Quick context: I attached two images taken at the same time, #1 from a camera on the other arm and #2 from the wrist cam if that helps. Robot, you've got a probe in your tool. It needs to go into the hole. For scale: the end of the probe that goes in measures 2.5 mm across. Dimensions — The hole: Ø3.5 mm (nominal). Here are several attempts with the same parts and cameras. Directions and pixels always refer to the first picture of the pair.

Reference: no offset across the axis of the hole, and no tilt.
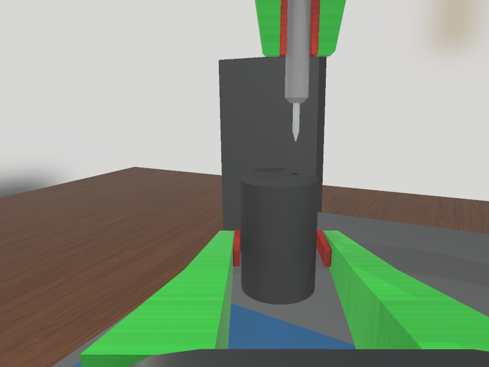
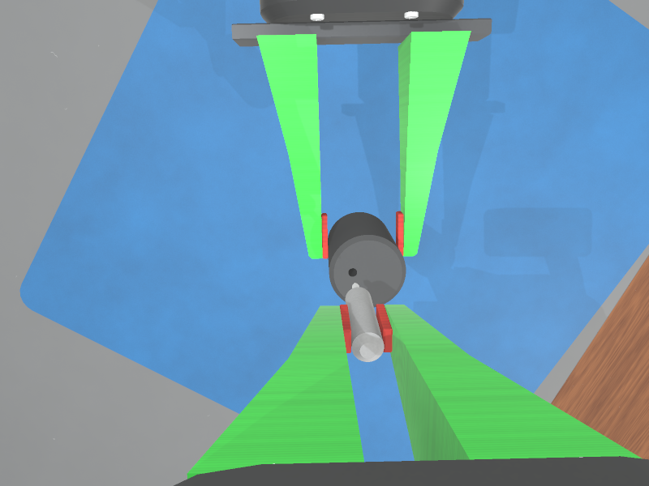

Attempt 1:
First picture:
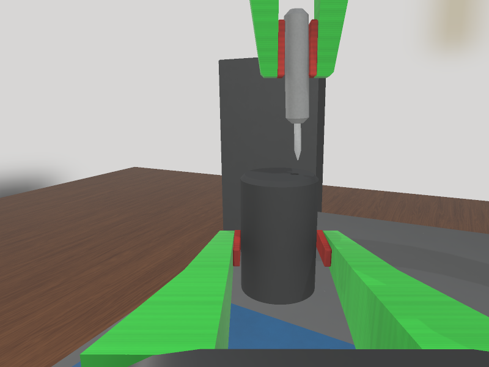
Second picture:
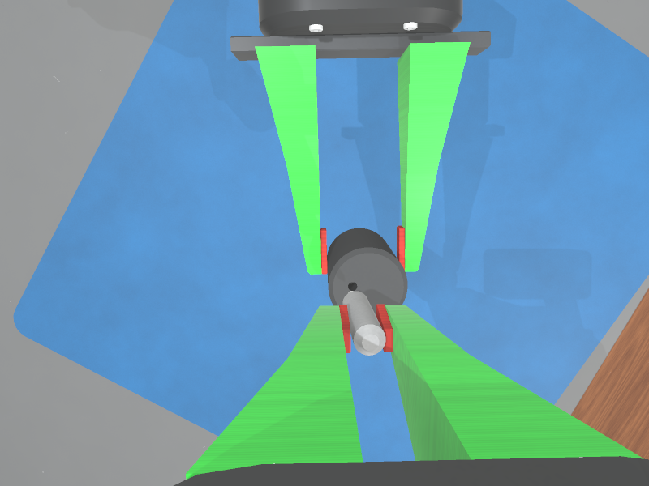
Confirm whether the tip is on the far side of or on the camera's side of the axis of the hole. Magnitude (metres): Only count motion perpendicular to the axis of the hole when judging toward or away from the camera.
far side, 0.0004 m
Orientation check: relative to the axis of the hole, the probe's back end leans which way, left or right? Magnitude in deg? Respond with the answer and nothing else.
left, 2.0°
